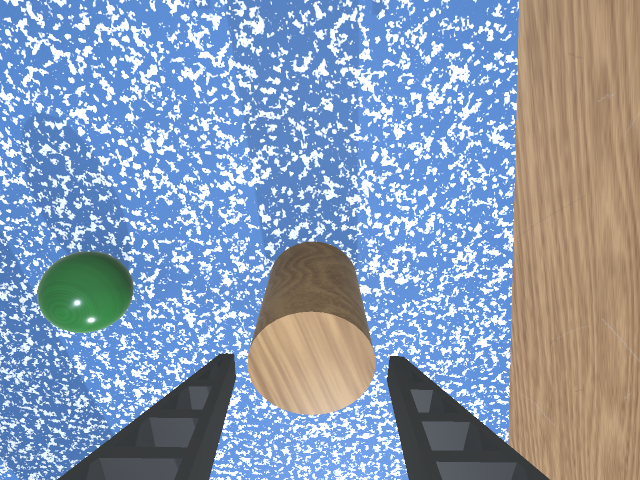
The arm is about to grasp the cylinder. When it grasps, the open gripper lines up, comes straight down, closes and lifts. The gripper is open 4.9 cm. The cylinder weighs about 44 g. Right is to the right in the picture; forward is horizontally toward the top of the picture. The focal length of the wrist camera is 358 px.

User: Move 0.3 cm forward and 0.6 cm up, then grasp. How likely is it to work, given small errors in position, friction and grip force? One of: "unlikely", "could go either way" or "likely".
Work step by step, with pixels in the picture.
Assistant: Open fingertips: (230, 371) and (392, 373)
Their height above the table: 6.1 cm
Way in: clear.
Between the pads: nothing. They close 0.5 cm short of it.
Answer: unlikely
